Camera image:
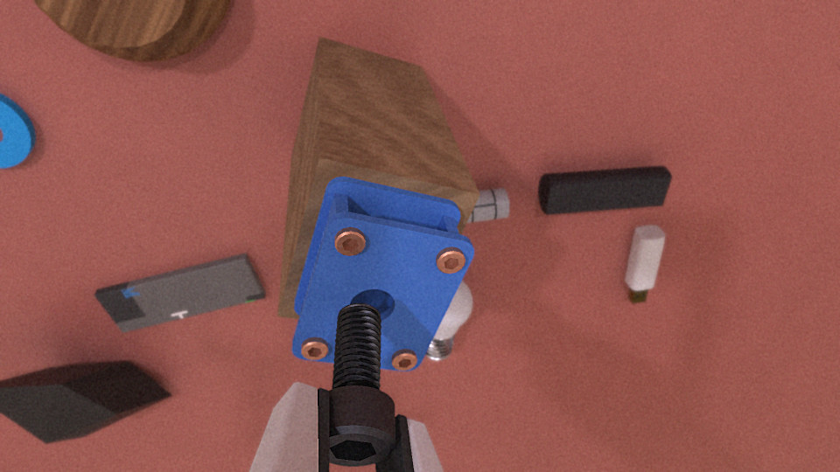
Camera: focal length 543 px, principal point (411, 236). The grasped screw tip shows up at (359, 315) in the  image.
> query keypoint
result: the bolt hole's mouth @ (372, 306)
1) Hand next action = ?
Tilt the grasped screw's back end 6.0° to the right and 7.4° toward the viewer, pivoting on its leading end. Move the grasped screw 3.2 mm to the right and 6.4 mm away from the viewer. Then guide it straight in.
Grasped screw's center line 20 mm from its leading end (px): (355, 395)
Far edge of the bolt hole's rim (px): (373, 322)
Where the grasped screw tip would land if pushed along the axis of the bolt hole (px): (357, 288)
